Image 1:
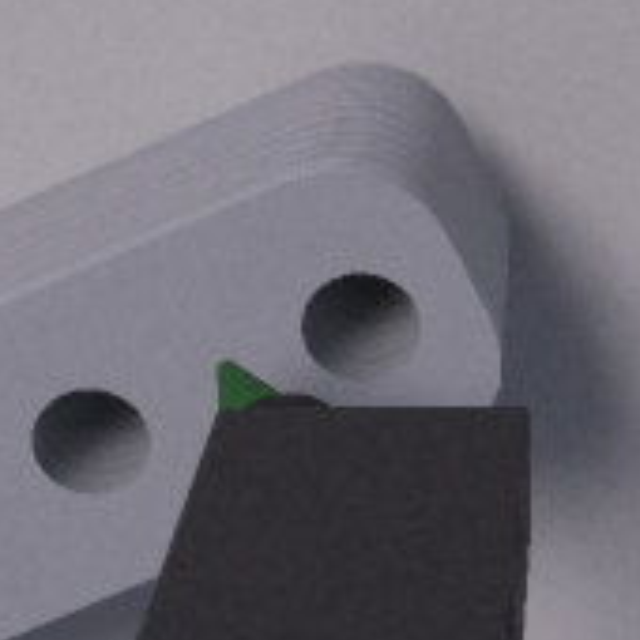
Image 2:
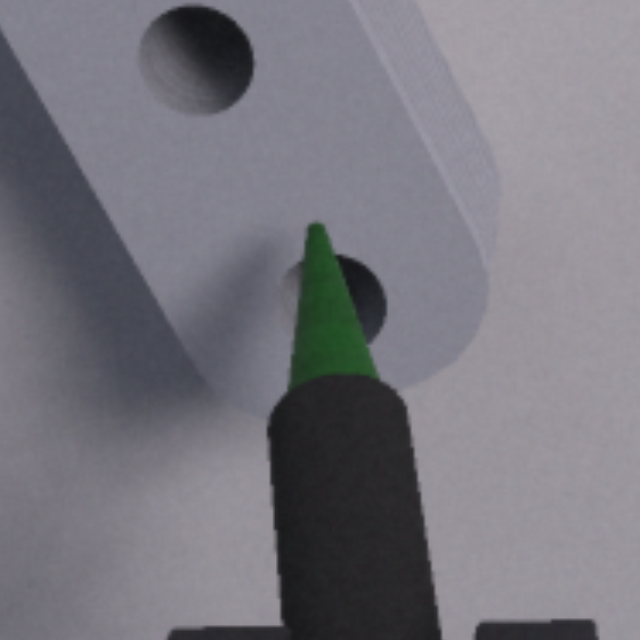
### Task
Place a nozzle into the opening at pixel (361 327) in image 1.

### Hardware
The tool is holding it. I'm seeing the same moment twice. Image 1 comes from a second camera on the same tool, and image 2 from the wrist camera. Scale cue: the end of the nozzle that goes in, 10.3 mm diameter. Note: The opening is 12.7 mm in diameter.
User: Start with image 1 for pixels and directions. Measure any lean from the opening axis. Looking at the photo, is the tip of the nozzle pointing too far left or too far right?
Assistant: It's pointing too far left.
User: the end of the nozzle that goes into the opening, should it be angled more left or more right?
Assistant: right
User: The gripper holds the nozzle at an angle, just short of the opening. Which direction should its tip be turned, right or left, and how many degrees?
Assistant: Right, 14 degrees
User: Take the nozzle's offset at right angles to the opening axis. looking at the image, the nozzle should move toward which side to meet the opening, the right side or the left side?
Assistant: the right side
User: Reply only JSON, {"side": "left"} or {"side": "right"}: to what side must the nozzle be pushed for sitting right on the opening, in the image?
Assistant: {"side": "right"}
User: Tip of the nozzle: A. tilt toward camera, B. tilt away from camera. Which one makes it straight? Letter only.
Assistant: A
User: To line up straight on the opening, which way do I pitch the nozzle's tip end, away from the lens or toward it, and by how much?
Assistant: Toward the lens, 14°
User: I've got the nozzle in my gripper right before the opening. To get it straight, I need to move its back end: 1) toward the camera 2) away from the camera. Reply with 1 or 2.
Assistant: 2
